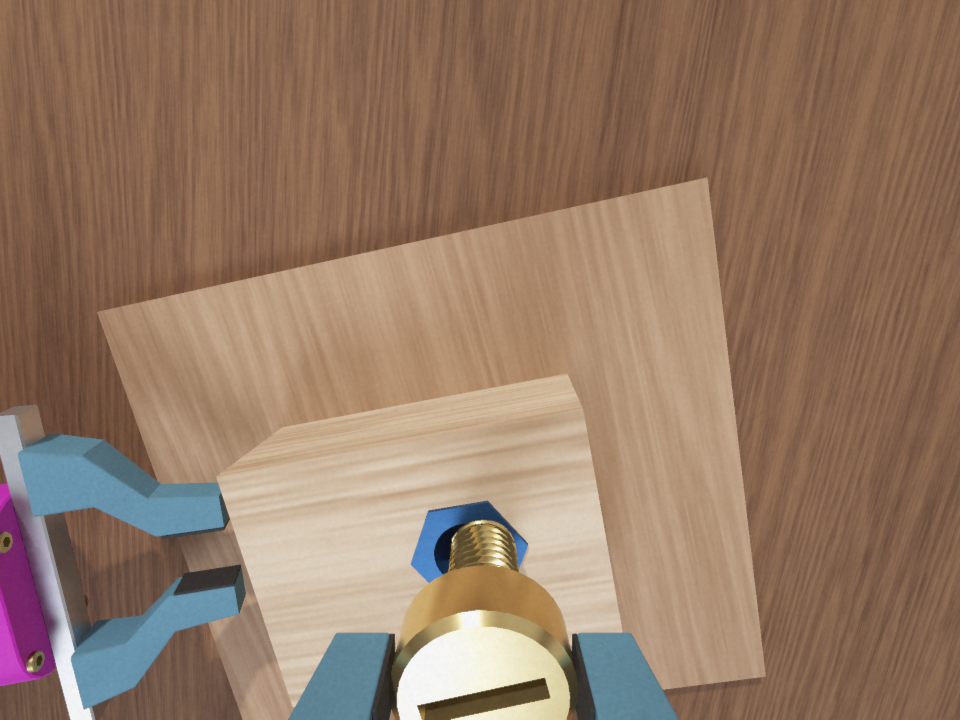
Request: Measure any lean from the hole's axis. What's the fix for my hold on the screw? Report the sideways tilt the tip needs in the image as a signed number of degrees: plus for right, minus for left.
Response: 3°

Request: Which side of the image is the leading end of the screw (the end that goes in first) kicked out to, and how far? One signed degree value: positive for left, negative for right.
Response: 3°

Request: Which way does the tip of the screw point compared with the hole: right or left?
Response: Left

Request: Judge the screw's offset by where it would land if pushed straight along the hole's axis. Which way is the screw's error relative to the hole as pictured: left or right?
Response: Right

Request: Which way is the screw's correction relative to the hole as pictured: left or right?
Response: Left

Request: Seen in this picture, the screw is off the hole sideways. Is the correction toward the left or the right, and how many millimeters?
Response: Toward the left, 3.4 mm

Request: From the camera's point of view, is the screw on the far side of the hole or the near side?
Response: The near side
